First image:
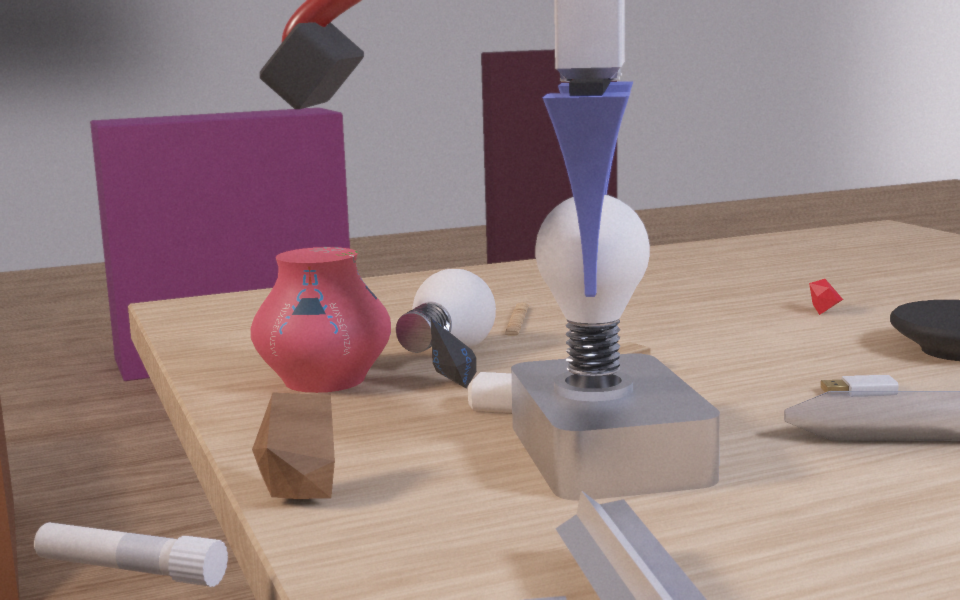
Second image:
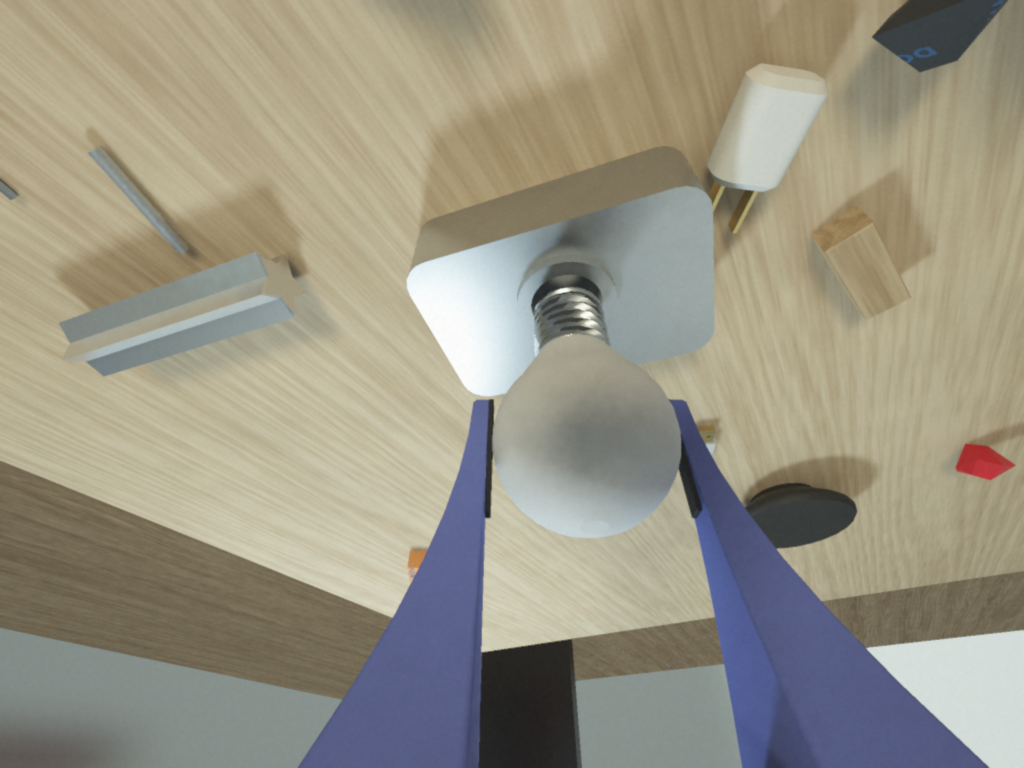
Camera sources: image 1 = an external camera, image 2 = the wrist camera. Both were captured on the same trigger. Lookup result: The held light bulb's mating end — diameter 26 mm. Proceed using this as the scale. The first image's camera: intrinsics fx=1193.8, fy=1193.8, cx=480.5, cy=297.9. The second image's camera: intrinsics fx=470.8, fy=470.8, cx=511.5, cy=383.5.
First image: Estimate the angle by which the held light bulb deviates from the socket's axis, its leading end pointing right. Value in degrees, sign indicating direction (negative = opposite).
0
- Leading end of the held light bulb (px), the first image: (593, 369)
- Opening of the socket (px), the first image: (593, 380)
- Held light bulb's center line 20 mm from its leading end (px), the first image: (592, 328)
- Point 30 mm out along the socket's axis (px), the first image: (592, 319)
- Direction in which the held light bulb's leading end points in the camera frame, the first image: [0.03, 0.97, 0.23]
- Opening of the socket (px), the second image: (566, 304)
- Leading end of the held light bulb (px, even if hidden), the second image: (567, 313)
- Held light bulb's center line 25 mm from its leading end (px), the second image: (573, 361)
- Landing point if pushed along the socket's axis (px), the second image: (566, 304)
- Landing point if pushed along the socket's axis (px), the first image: (593, 380)
